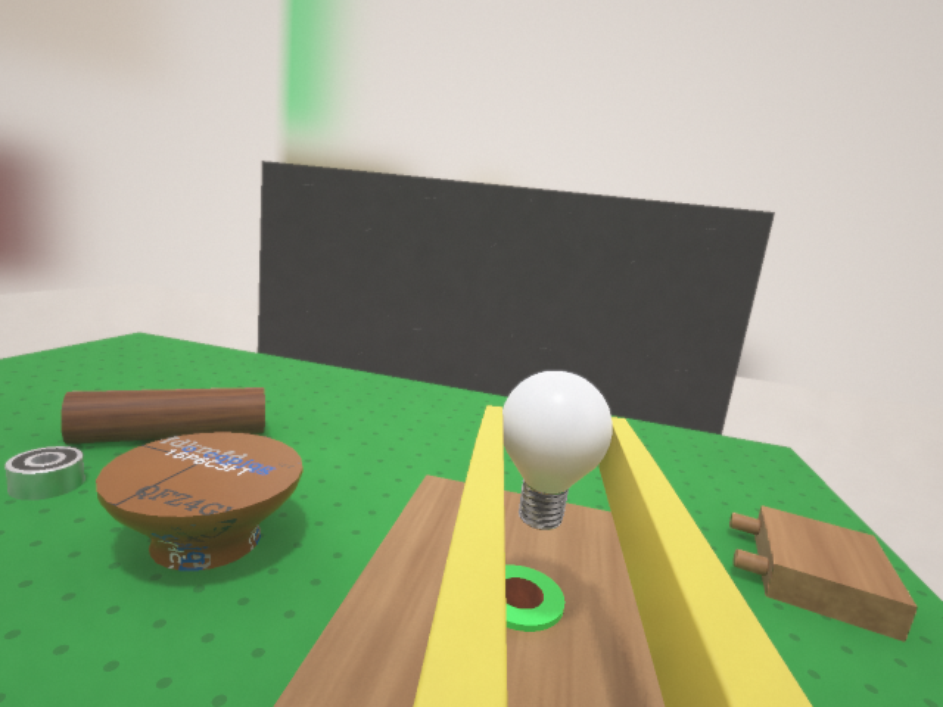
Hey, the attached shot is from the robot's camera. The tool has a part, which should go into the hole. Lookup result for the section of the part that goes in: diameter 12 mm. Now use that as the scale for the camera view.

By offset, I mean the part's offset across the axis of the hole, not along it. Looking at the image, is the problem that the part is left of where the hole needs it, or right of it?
It's right of it.

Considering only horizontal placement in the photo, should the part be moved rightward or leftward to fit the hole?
It should be moved leftward.

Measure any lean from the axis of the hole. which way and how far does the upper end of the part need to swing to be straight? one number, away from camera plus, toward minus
+10°

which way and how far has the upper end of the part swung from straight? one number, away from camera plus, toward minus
-10°
